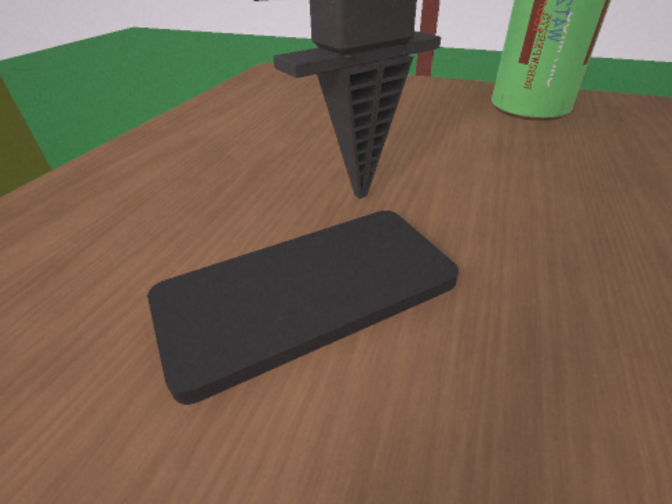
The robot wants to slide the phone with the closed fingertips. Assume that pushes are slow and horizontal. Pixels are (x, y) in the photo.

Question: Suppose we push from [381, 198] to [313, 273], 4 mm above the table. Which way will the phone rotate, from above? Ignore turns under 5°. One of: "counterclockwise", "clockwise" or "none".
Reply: clockwise
